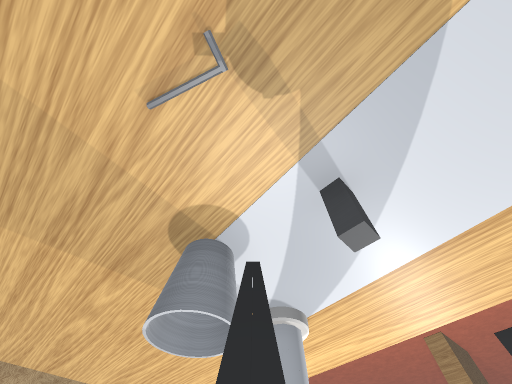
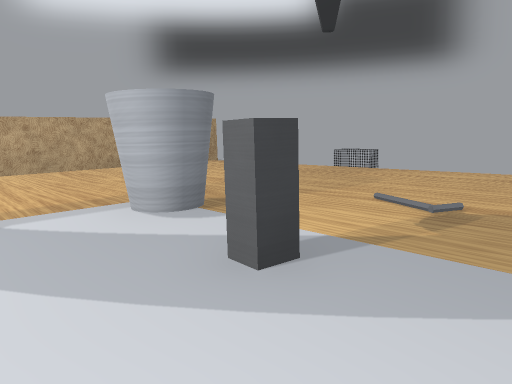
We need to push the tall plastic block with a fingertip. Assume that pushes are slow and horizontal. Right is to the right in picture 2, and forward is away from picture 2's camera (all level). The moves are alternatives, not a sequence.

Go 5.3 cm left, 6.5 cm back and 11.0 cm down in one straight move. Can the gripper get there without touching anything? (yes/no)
no

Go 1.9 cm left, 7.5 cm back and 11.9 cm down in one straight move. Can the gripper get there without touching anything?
No.
